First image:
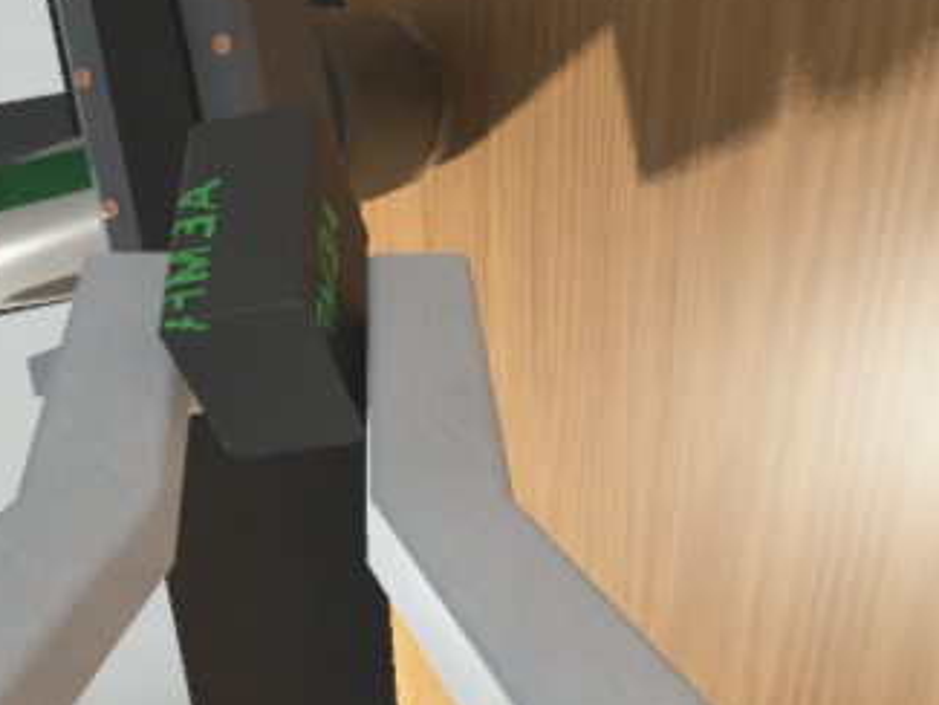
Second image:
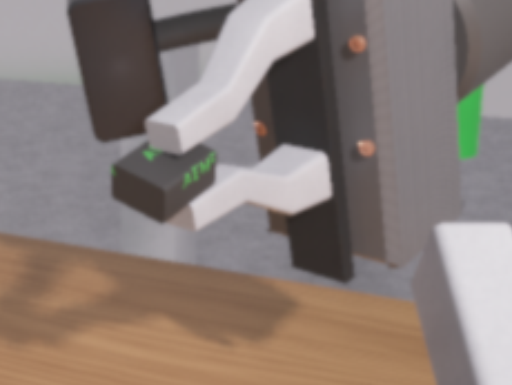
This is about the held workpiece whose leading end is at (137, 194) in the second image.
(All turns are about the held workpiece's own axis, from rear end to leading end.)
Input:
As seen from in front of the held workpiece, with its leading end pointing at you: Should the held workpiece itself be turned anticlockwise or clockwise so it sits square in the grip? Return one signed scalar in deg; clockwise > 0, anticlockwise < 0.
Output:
-16

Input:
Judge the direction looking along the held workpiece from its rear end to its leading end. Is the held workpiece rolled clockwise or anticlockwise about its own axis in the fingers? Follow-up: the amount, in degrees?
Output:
Anticlockwise, 16 degrees

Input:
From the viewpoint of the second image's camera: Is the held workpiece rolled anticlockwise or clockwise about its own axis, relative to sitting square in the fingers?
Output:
Clockwise

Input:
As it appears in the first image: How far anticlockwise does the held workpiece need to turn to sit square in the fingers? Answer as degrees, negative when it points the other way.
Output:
-16
